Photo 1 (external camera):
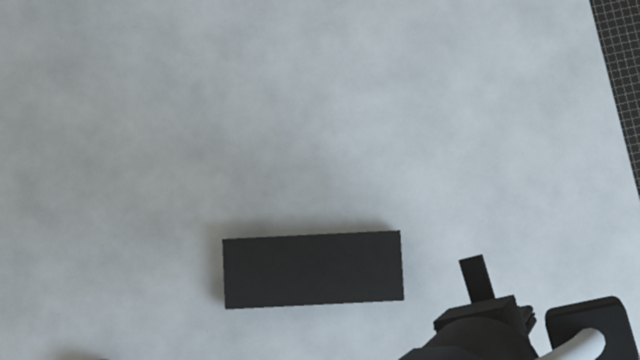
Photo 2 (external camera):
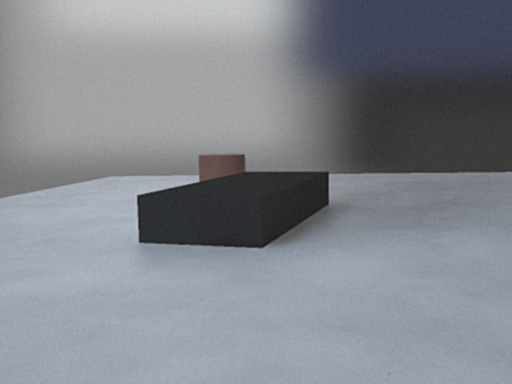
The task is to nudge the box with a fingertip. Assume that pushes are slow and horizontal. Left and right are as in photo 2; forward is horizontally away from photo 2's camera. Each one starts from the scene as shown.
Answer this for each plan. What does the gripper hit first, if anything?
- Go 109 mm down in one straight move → The table
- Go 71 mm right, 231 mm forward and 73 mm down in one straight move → Nothing
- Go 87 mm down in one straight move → Nothing
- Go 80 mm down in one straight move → Nothing
